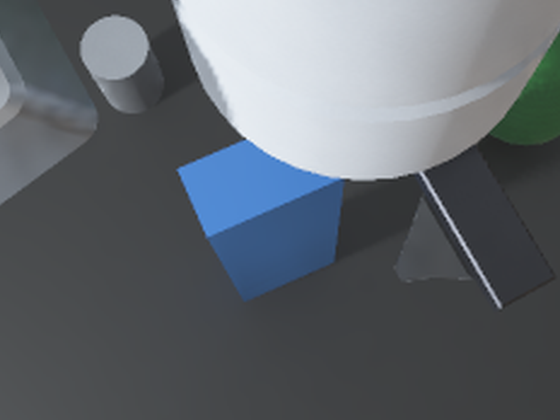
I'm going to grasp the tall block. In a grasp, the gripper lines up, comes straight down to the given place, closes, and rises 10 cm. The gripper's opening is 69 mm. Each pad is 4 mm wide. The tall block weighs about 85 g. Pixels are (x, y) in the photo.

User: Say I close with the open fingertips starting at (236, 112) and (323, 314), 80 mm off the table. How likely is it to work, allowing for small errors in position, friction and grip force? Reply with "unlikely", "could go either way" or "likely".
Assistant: likely
